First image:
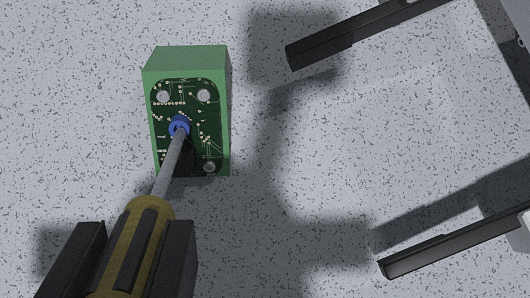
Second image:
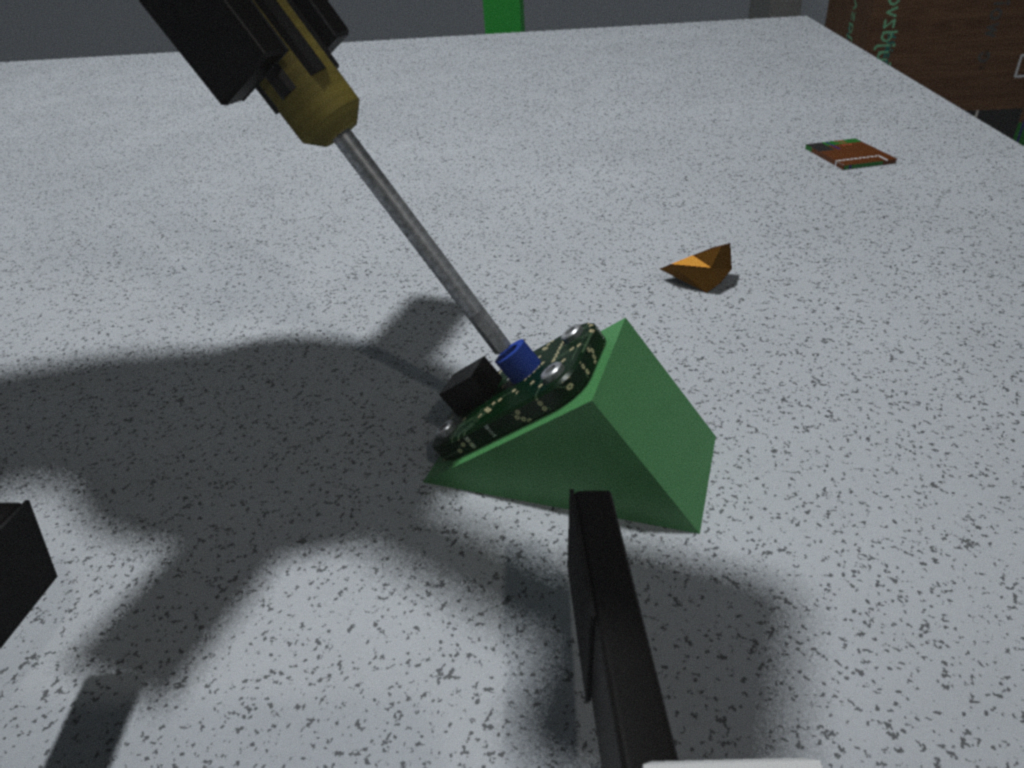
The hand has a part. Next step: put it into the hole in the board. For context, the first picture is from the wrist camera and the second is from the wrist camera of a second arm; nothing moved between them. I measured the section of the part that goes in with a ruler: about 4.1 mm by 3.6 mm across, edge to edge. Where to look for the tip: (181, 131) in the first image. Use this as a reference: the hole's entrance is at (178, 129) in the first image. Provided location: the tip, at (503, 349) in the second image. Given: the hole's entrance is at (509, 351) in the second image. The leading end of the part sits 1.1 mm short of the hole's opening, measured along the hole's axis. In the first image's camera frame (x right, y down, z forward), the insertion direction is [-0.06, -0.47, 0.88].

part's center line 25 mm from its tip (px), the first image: (169, 162)
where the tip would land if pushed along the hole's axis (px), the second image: (507, 353)
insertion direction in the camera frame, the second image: [0.62, 0.73, 0.28]
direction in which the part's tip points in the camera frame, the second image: [0.59, 0.77, 0.26]
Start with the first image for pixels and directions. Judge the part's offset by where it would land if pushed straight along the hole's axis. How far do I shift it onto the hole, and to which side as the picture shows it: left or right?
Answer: 1.0 mm to the left
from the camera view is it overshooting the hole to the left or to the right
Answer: to the right
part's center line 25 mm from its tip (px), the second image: (431, 254)
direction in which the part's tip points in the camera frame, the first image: [-0.02, -0.45, 0.89]
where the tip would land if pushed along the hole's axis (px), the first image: (181, 130)
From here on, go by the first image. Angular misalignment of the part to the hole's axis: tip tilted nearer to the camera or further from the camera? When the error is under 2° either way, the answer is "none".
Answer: none
